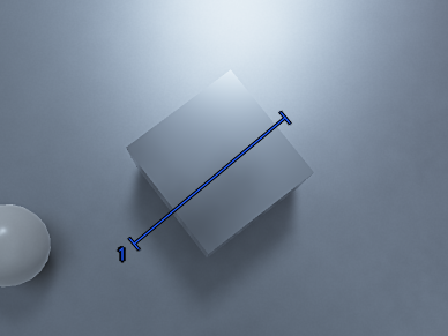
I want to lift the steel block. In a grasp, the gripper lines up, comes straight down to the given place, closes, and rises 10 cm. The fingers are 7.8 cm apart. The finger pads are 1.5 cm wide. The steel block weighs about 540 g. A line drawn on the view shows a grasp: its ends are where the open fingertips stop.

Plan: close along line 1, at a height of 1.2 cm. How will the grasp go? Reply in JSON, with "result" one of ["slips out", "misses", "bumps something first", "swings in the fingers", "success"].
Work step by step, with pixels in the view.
Open fingertips: [134, 243] and [285, 117]
Way in: clear.
The fingers overlap it by 1.8 cm from their tips.
Width at the pads: 4.7 cm
Once gripped, the pads press on it head-on.
Weight: about 540 g
Center of mass: [218, 170], 0.1 cm horizontally from the middle of where it's gripped
The pads can hold that.
Answer: {"result": "success"}
